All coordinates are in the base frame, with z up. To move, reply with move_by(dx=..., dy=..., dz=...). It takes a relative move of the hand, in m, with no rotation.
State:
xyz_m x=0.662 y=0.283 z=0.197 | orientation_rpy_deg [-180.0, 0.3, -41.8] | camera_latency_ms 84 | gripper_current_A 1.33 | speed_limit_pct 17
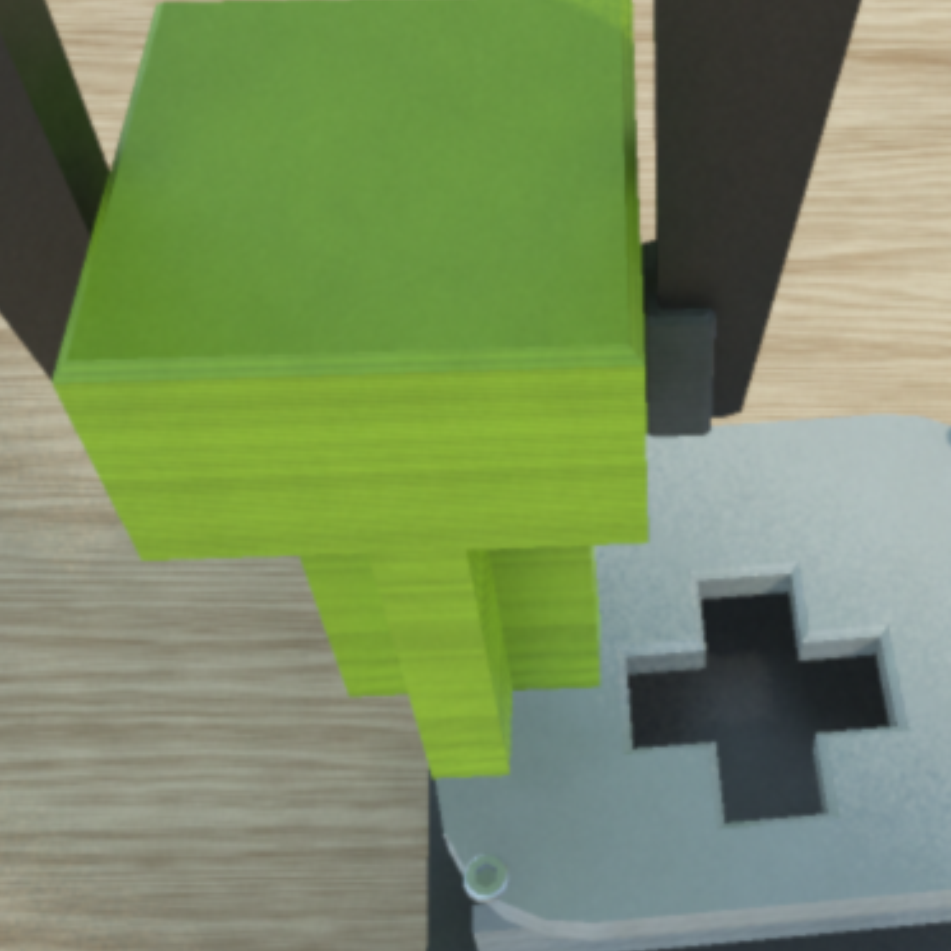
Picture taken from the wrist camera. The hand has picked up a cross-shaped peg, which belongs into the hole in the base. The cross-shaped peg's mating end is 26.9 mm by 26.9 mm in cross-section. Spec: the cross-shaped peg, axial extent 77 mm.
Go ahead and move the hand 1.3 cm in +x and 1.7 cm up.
move_by(dx=0.013, dy=0.000, dz=0.017)
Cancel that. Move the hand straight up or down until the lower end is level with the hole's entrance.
move_by(dx=0.000, dy=0.000, dz=-0.011)
